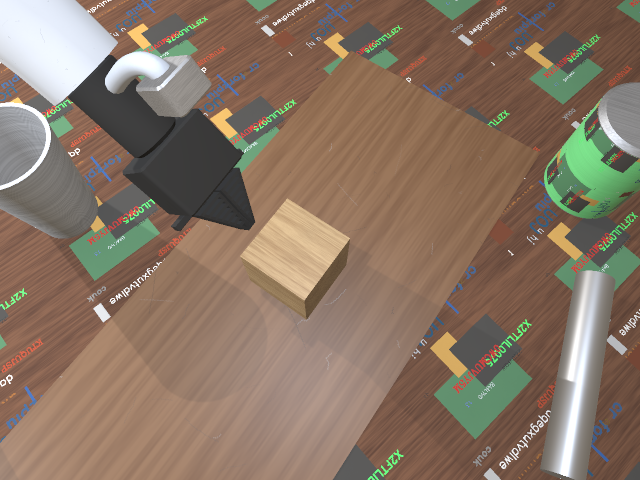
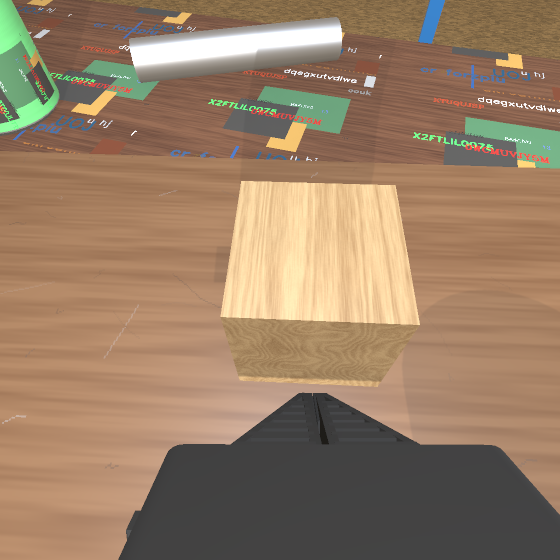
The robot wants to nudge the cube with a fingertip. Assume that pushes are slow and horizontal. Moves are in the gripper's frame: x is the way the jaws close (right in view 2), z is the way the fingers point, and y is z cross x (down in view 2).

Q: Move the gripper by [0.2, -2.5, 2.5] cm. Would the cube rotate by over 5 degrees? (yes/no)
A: no

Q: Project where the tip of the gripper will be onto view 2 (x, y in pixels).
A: [313, 323]

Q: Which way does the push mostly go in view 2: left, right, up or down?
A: up

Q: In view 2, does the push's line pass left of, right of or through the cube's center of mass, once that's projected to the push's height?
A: Through it

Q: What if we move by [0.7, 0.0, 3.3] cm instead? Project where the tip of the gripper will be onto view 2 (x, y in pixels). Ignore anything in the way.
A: [321, 371]

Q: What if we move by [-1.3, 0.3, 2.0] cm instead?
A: [274, 392]

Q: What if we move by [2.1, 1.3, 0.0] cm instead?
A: [372, 448]
